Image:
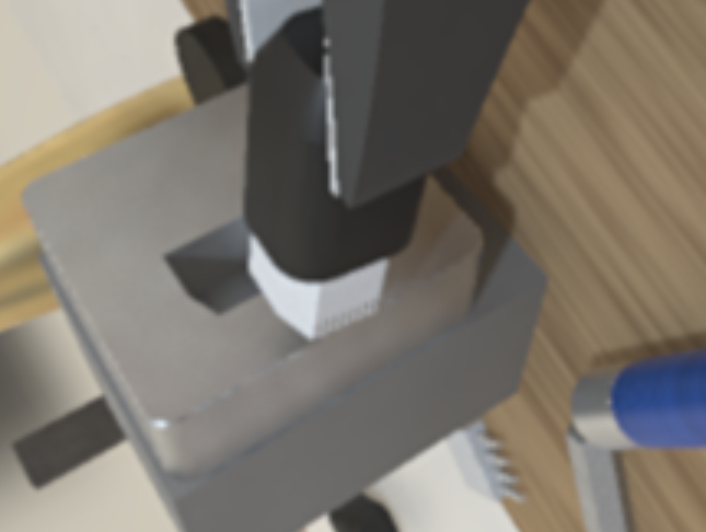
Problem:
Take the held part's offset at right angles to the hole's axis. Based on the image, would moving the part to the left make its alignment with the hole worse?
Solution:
No
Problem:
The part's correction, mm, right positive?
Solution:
-13.7 mm
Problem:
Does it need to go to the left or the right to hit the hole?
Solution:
left
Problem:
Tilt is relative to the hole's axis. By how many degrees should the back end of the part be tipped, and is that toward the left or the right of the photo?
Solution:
8°, toward the left.
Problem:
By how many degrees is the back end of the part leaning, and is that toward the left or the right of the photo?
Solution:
8°, toward the right.
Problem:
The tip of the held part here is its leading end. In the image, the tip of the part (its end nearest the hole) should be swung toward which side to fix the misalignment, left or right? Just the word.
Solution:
right
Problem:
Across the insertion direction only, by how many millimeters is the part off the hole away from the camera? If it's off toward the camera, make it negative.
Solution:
-13.7 mm
